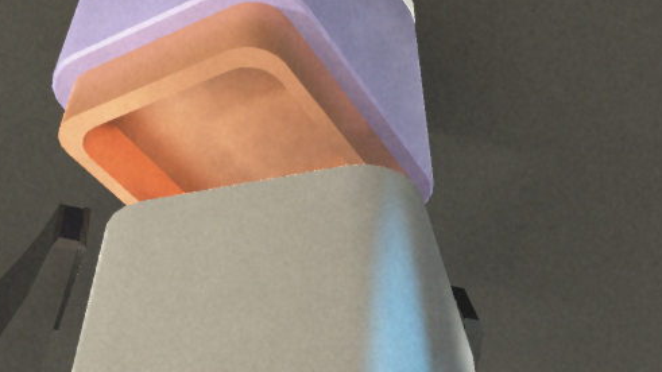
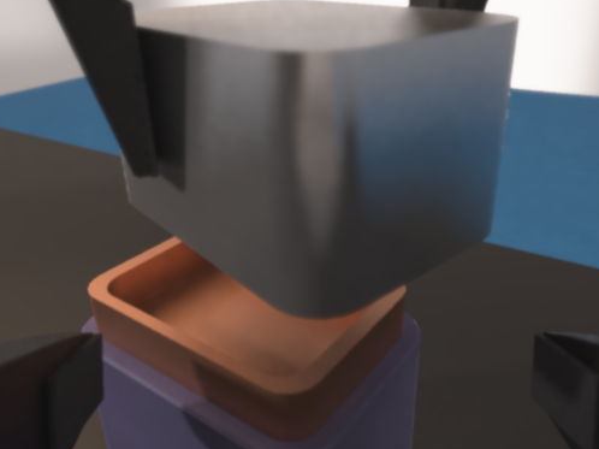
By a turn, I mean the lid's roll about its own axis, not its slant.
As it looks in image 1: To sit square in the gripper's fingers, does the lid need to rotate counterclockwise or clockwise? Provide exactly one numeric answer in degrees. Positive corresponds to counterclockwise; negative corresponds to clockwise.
-17

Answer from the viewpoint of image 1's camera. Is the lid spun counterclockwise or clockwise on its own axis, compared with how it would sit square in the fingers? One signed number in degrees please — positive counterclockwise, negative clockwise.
17
